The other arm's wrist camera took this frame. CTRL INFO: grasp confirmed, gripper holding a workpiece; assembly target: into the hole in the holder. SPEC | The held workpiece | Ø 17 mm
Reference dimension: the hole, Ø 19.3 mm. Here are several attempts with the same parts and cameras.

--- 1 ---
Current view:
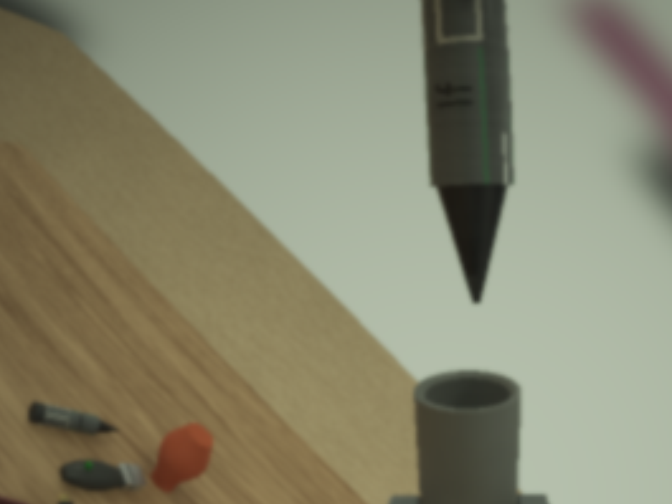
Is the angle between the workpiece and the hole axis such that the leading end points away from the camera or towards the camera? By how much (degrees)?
Towards, 6 degrees

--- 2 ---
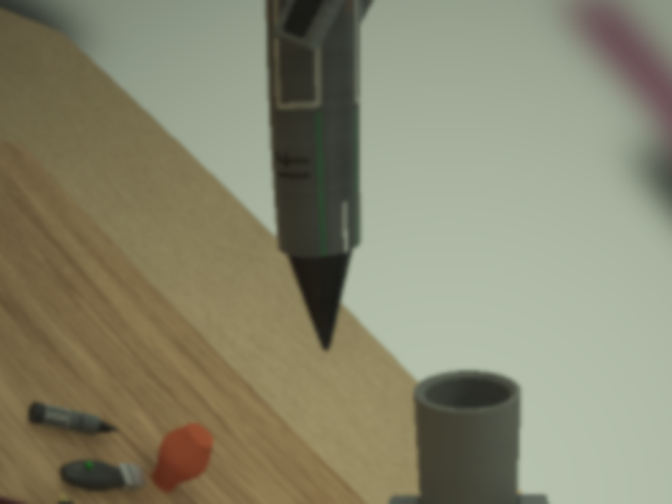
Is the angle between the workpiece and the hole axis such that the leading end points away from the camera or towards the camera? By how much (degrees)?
Away, 9 degrees
